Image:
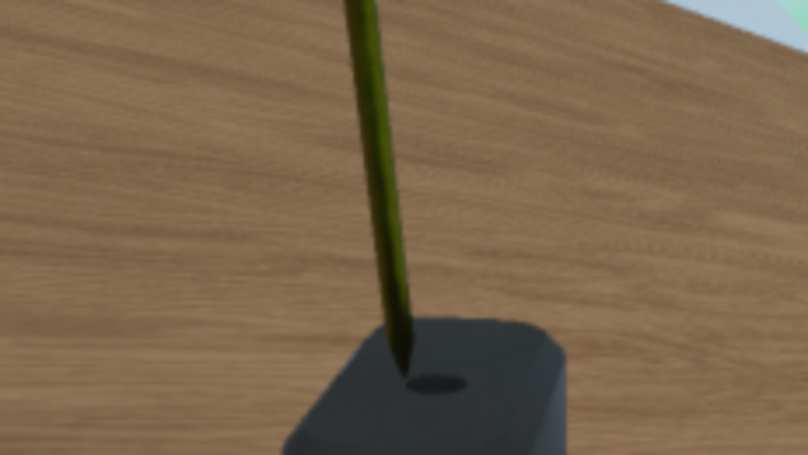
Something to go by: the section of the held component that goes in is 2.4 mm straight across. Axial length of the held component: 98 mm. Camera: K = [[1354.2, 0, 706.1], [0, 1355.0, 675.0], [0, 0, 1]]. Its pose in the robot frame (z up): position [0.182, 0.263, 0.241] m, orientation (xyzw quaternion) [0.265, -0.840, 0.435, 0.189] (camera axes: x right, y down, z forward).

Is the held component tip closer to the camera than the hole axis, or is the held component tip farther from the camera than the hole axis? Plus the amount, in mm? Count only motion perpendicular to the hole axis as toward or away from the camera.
Farther, 1.2 mm
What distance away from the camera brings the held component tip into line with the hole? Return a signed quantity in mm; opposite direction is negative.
-1.2
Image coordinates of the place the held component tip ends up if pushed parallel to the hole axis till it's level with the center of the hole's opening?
(405, 379)
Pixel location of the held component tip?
(404, 377)
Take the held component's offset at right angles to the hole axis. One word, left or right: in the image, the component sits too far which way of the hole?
left
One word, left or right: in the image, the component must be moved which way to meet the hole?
right
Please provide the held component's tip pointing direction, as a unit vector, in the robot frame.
[-0.49, -0.16, -0.86]
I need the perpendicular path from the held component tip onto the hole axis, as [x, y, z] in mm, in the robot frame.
[-2.5, -0.2, 1.6]
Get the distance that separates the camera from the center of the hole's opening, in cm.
12.5 cm
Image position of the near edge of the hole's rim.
(437, 393)
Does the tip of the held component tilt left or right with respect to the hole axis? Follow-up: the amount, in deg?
Right, 2 deg
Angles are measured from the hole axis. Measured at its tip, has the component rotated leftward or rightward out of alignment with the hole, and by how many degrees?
Rightward, 2°
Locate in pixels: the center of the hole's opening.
(436, 383)
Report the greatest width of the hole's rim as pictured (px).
60 px
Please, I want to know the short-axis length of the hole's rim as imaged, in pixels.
20 px
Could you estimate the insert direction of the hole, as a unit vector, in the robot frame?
[-0.53, -0.01, -0.85]
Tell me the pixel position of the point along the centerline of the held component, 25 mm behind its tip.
(370, 84)
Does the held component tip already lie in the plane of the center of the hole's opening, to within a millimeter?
Yes
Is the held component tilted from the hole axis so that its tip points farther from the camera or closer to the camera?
Farther
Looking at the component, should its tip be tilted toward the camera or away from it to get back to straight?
toward
